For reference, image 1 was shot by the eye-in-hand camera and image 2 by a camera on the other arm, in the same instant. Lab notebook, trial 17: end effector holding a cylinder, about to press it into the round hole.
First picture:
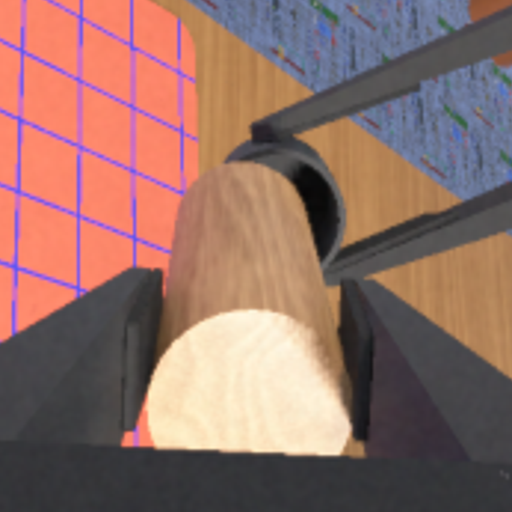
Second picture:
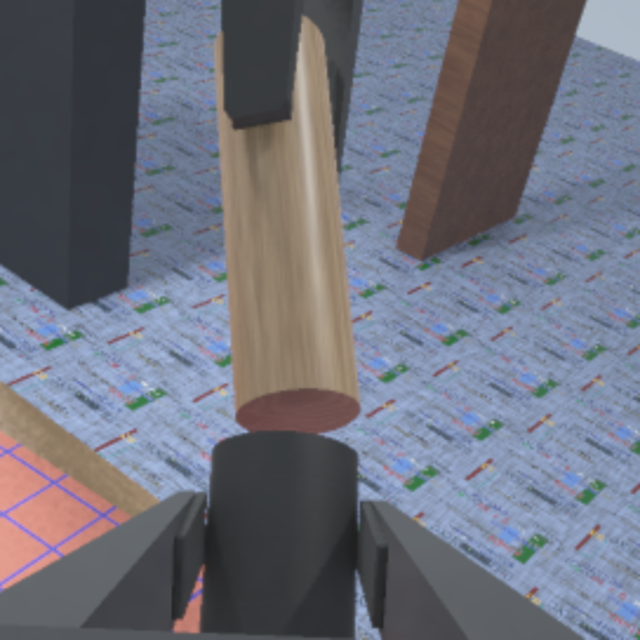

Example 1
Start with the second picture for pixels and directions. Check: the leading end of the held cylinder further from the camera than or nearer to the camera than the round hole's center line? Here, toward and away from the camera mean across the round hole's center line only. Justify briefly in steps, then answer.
Tip at (298, 414), round hole at (285, 457)
Gap along the axis ≈ 11.0 mm
Pushed straight in, it lands at (295, 469)
Its miss has a component of 11.1 px further from the camera
Scale that way ≈ 1.83 px/mm
Offset = 11.1 / 1.83 = 6.1 mm
=> Further
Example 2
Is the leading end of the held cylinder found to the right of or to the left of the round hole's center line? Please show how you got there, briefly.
Tip at (298, 414), round hole at (285, 457)
Gap along the axis ≈ 11.0 mm
Pushed straight in, it lands at (295, 469)
Its miss has a component of 10.8 px to the right
Scale that way ≈ 5.44 px/mm
Offset = 10.8 / 5.44 = 2.0 mm
=> Right
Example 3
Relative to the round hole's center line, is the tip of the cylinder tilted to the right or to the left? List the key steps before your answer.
Tip at (298, 414)
50 mm back along its center line: (280, 190)
If it were straight, that would be at (308, 189)
The difference has a component of 27.7 px to the left
At about 4.86 px/mm, that's 27.7 / 4.86 = 5.7 mm
Its back end leans asin(5.7 / 50) = 7° that way, so its tip points to the right
=> Right
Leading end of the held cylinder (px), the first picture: (241, 226)
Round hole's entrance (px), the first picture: (276, 219)
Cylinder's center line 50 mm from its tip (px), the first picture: (245, 313)
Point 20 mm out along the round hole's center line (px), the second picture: (290, 357)
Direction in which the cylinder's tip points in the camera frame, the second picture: [0.08, 0.95, -0.31]
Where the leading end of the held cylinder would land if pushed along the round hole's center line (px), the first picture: (242, 218)
